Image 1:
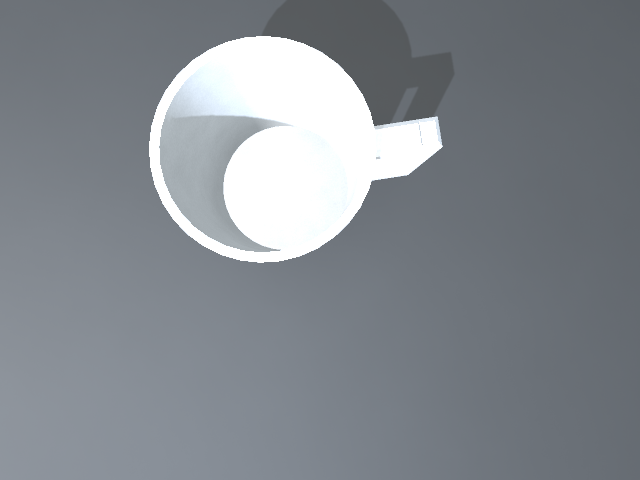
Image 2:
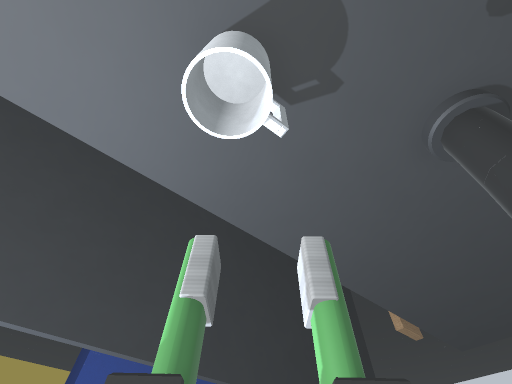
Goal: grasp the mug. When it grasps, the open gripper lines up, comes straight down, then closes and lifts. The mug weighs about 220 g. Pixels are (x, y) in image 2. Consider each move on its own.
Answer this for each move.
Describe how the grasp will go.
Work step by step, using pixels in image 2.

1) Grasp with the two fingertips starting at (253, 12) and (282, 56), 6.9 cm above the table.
Way in: clear.
Between the pads: nothing. They close 0.4 cm to the side of it.
Answer: The fingers miss it, and close on air.

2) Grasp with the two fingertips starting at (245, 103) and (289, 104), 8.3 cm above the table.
Way in: clear.
The fingers overlap it by 0.8 cm from their tips.
Width at the pads: 0.8 cm
Once gripped, the pads press on it about 5° from head-on.
Weight: about 220 g
Center of mass: (237, 84), 3.2 cm horizontally from the middle of where it's gripped
The pads can hold that.
Answer: It's held firmly, and lifts cleanly.

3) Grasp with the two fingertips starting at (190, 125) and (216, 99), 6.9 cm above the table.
Way in: clear.
The fingers overlap it by 2.3 cm from their tips.
Width at the pads: 0.6 cm
Once gripped, the pads press on it about 10° from head-on.
Weight: about 220 g
Center of mass: (237, 84), 3.9 cm horizontally from the middle of where it's gripped
The pads can hold that.
Answer: It's held firmly, and lifts cleanly.

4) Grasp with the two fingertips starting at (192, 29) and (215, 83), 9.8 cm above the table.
Way in: clear.
Between the pads: nothing. They close 0.6 cm short of it.
Answer: The fingers miss it, and close on air.

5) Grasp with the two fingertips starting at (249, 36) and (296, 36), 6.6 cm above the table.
Way in: a finger hits the mug at (235, 48).
Answer: A finger hits the mug on the way in.

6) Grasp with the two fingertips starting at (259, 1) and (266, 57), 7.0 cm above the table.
Way in: a finger hits the mug at (259, 65).
Answer: A finger hits the mug on the way in.
